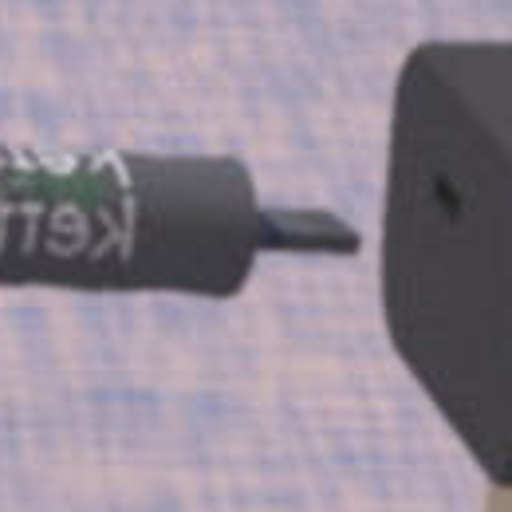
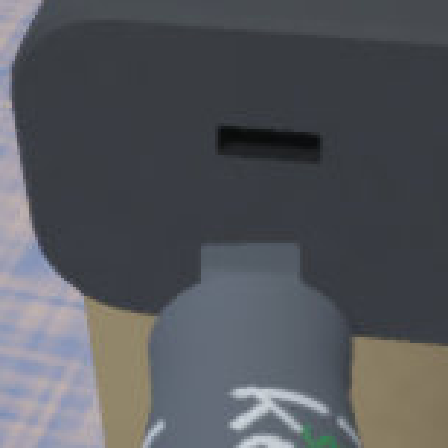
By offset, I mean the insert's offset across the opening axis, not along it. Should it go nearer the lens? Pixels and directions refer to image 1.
Yes

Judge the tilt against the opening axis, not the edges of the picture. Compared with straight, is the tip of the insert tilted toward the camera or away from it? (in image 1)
The tip is tilted 12° away from the camera.

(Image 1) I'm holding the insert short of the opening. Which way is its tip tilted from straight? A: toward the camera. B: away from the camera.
B

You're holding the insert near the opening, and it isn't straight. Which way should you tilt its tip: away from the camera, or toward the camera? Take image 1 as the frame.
toward

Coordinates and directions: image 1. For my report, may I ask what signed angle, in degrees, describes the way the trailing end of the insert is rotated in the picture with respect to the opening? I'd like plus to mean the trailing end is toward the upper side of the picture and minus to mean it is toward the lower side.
+3°

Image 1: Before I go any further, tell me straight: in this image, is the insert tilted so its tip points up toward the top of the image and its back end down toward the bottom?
No

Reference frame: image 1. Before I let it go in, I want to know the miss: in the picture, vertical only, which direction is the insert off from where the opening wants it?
Down

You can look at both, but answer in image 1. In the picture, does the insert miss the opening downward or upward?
It misses downward in the picture.
